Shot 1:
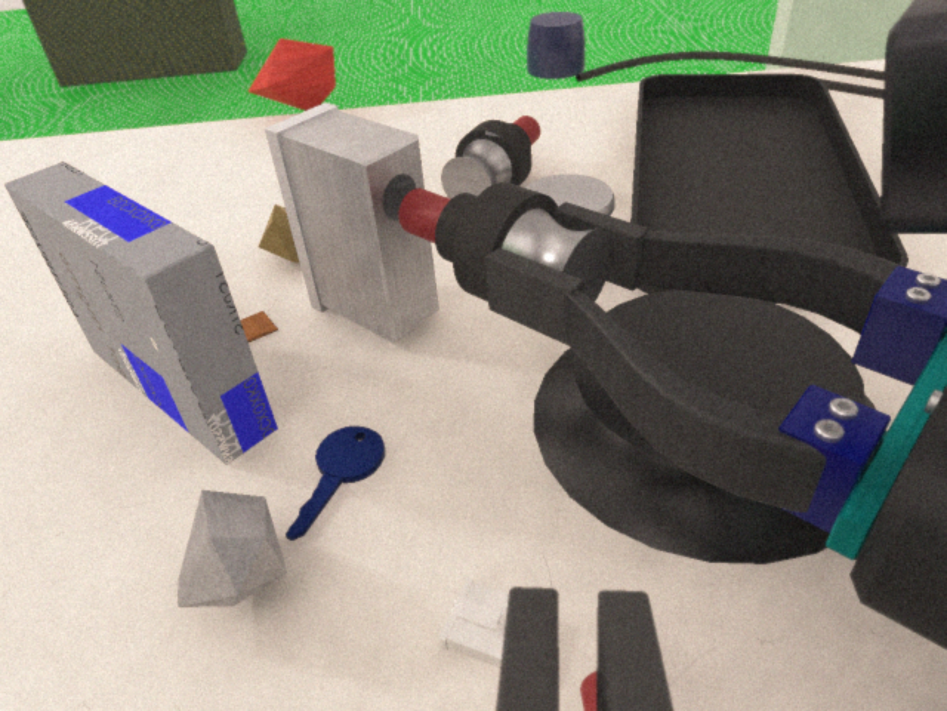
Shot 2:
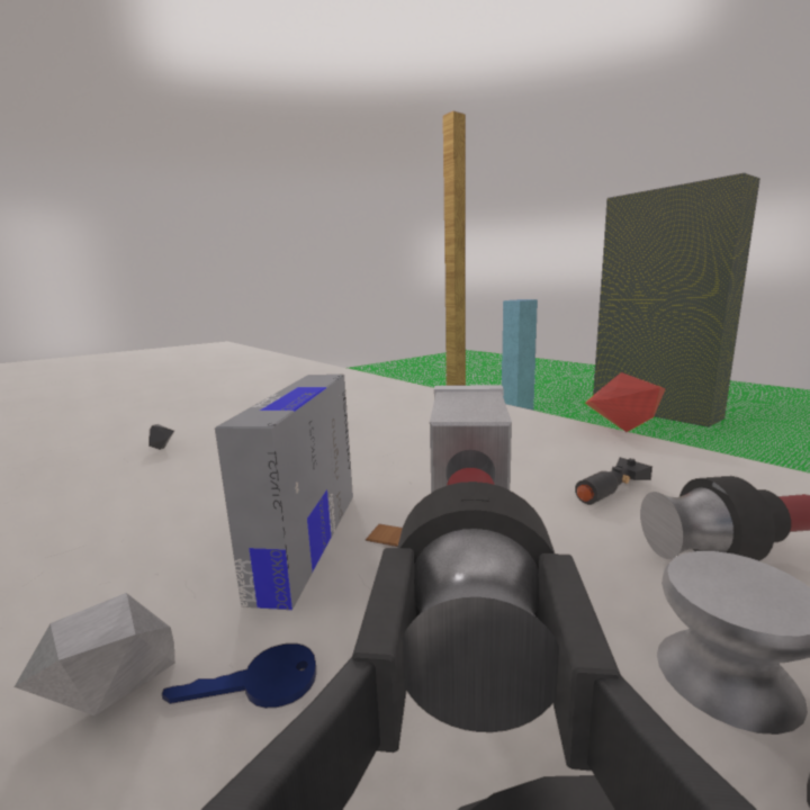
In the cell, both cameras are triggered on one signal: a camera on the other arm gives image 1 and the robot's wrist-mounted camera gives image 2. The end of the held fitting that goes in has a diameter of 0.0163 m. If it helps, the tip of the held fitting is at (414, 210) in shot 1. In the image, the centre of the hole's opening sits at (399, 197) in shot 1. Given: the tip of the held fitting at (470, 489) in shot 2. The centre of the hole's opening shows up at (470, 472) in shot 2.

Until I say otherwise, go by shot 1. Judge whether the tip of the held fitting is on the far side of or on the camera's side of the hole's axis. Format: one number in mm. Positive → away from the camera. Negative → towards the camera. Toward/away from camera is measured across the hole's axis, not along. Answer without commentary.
1.8
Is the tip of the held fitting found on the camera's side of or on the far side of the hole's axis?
Far side
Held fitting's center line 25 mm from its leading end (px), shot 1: (466, 230)
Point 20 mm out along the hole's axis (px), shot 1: (440, 212)
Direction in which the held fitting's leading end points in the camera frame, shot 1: [-0.75, -0.39, 0.54]
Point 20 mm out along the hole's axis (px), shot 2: (471, 499)
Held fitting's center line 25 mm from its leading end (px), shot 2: (472, 528)
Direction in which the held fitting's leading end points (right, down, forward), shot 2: [0.12, -0.25, 0.96]
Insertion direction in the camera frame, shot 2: [0.12, -0.25, 0.96]
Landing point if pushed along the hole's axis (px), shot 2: (470, 481)
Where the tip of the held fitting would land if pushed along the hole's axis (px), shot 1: (400, 205)
